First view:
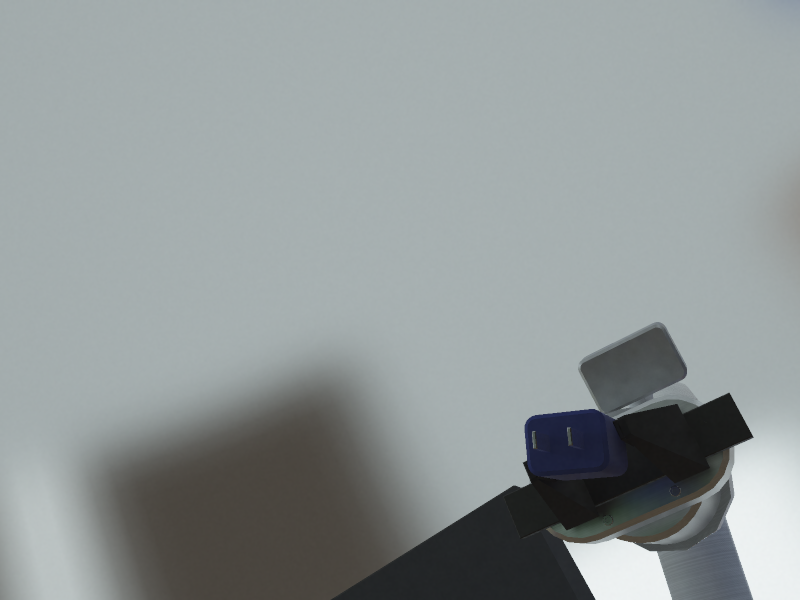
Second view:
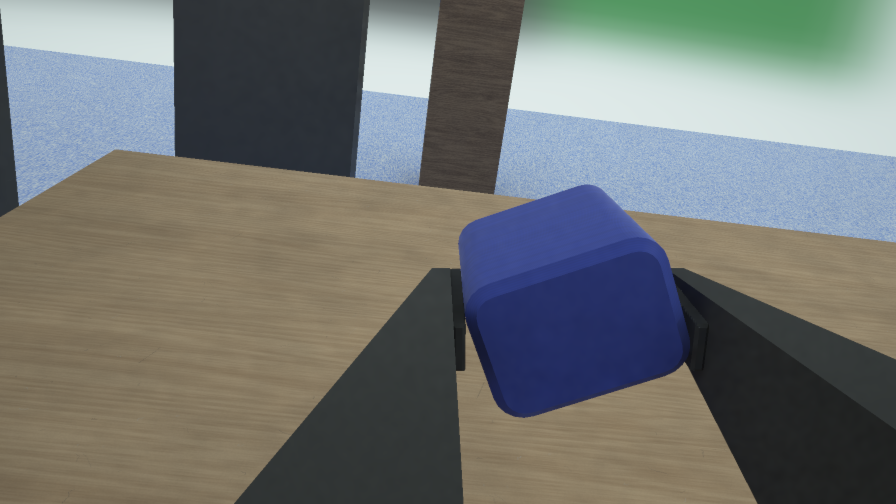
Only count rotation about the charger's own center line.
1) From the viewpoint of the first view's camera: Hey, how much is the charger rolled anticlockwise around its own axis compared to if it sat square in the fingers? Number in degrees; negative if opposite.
-19
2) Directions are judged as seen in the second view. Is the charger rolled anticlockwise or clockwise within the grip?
Anticlockwise
